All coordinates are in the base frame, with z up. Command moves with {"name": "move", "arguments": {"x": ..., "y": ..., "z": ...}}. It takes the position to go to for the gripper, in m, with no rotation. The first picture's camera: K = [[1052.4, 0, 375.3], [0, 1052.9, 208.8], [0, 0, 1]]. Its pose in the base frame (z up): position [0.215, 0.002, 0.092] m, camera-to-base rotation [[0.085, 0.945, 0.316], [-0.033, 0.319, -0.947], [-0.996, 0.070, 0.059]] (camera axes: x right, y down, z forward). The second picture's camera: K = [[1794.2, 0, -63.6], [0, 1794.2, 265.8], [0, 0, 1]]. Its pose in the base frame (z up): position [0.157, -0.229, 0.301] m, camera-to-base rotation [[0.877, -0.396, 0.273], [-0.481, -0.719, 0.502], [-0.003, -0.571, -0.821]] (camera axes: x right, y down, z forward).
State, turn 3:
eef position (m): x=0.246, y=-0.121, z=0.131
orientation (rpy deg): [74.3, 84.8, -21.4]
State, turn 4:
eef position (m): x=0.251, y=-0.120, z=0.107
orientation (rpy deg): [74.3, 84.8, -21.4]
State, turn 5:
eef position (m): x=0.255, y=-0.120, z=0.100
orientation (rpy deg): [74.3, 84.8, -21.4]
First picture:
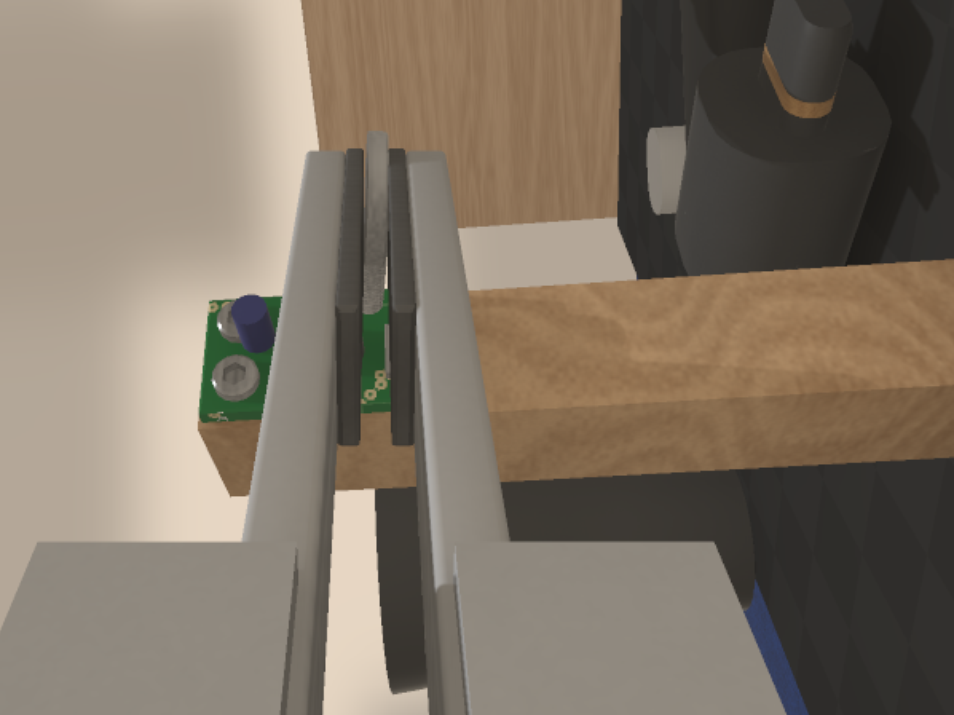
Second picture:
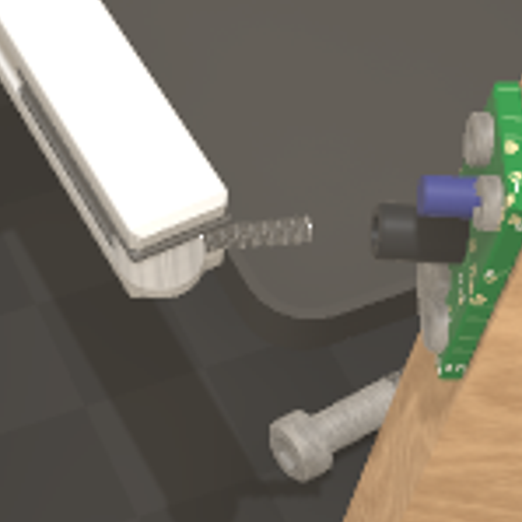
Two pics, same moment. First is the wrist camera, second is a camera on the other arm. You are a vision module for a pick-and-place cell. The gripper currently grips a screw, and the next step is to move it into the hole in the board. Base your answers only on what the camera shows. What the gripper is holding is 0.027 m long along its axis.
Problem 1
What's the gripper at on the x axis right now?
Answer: 0.255

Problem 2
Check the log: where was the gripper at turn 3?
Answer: x=0.246, y=-0.121, z=0.131

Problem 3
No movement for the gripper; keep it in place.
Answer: {"name": "move", "arguments": {"x": 0.255, "y": -0.120, "z": 0.100}}
